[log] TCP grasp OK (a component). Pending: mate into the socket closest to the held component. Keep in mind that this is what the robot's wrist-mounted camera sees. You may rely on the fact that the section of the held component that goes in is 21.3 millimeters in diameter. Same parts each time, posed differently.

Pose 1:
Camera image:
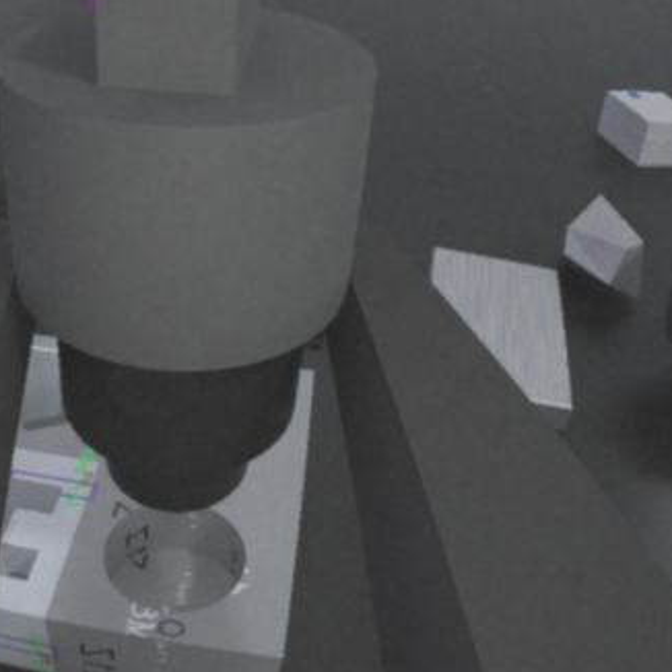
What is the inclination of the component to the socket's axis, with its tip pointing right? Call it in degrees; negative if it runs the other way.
0
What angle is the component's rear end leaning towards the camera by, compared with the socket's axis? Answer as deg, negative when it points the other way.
0
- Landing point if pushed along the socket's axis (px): [174, 554]

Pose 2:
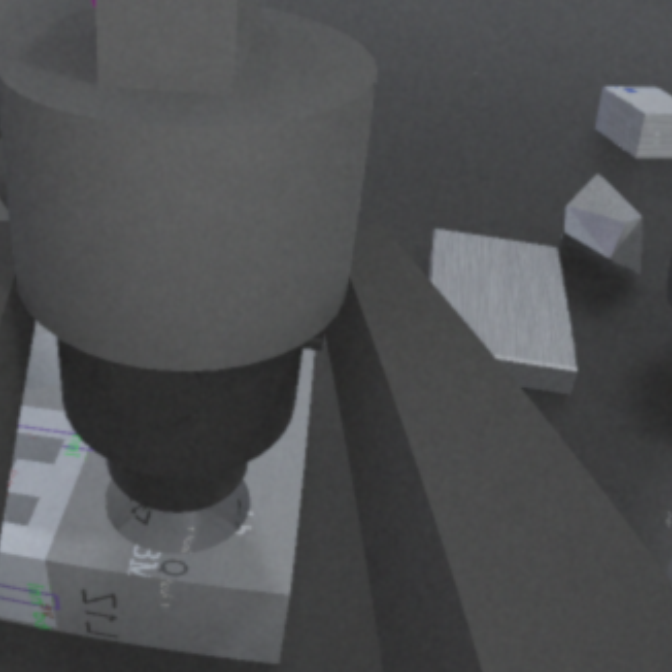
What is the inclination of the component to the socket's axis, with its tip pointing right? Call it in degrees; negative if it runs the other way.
-1
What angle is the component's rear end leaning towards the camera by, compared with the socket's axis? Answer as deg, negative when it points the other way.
3
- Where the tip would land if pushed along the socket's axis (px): [177, 525]

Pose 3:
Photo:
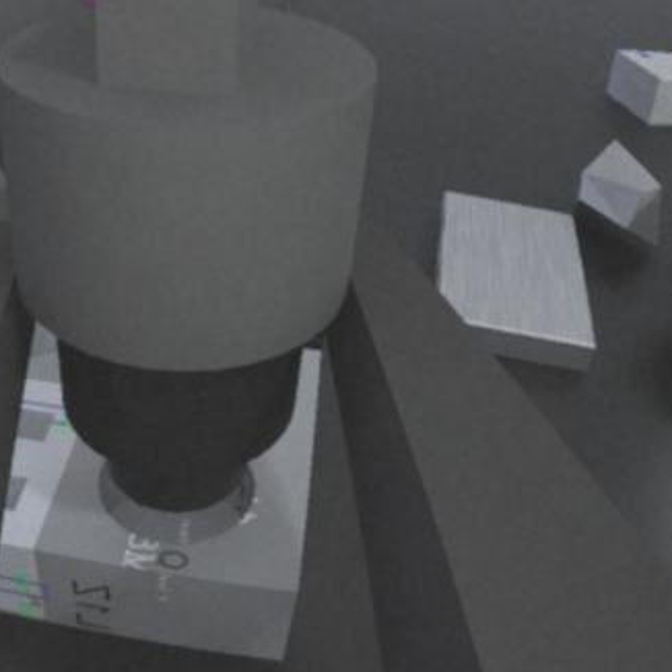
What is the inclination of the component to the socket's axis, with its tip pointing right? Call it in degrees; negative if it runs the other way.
0
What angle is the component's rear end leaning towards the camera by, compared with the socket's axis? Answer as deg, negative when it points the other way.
0
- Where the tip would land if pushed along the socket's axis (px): [176, 482]

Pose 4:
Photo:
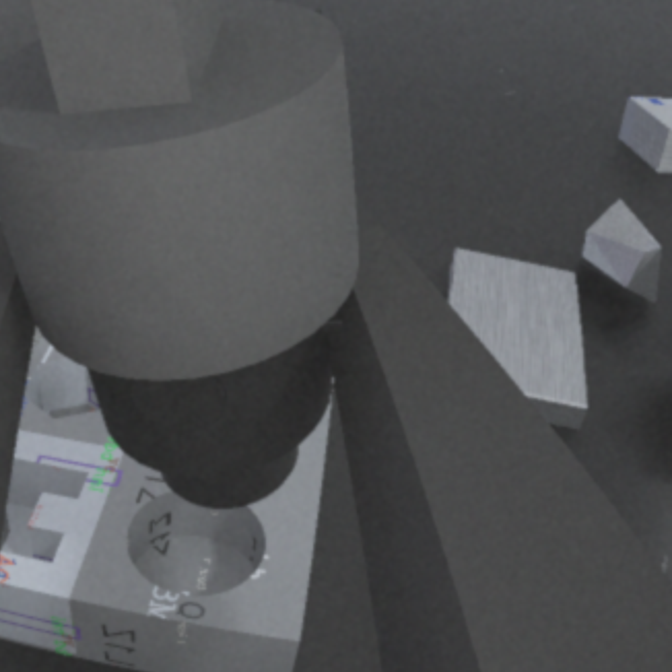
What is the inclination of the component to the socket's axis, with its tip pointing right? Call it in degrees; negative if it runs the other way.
11
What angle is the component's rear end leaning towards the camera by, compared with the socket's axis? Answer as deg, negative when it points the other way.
2
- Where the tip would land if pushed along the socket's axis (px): [220, 555]
